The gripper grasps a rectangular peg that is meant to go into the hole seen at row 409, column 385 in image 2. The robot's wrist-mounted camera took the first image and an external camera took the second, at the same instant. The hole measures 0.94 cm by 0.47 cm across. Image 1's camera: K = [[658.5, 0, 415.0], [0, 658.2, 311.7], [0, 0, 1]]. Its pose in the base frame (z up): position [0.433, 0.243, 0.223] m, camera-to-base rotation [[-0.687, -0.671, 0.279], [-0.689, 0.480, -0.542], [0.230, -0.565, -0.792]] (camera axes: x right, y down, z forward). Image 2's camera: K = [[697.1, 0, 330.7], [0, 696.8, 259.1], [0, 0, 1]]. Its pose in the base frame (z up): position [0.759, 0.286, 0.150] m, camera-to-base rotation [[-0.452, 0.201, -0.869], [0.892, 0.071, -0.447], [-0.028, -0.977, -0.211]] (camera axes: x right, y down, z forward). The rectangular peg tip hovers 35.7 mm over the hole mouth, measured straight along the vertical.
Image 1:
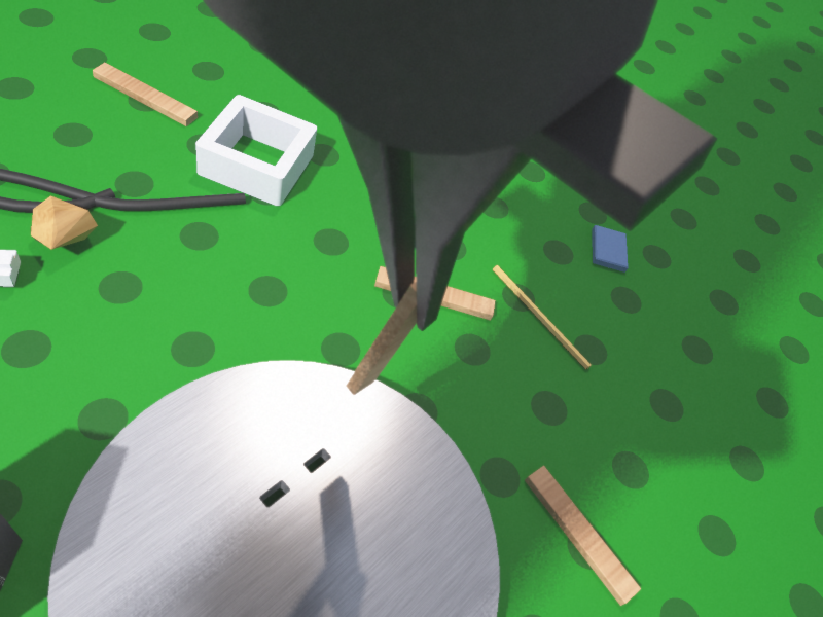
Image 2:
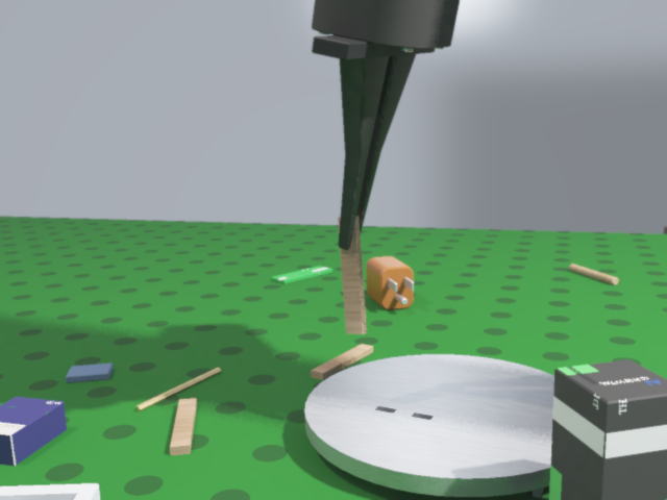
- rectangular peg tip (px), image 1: [359, 383]
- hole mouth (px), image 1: [317, 460]
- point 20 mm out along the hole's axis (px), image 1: [324, 435]
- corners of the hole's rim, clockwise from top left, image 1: [301, 463], [323, 446], [332, 457], [311, 474]
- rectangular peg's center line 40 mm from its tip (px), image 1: [408, 312]
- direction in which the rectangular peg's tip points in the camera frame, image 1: [-0.37, 0.54, 0.76]
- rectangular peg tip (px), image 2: [356, 333]
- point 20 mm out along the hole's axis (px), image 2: [385, 368]
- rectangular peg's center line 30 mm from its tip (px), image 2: [351, 267]
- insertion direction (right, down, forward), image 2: [0.03, 0.98, 0.21]
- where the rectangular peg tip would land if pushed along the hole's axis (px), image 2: [358, 406]
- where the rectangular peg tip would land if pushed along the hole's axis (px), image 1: [343, 433]
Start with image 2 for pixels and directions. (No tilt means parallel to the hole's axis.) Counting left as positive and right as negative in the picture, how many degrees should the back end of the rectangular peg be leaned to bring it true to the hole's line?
-3°
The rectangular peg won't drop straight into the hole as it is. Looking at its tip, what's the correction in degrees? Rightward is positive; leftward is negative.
-3°
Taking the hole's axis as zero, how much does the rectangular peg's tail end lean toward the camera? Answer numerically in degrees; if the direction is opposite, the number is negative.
-8
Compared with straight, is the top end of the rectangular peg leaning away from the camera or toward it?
Away
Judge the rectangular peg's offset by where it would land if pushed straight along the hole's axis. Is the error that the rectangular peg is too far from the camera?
Yes
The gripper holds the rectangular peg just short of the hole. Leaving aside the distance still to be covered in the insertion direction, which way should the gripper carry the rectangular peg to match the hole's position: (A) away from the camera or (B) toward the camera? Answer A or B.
B
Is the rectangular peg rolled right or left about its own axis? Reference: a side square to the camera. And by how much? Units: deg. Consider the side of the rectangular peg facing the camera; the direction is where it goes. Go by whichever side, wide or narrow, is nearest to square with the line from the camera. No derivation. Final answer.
left, 27°
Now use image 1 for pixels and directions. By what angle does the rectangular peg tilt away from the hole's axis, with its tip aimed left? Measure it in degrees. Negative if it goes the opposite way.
9
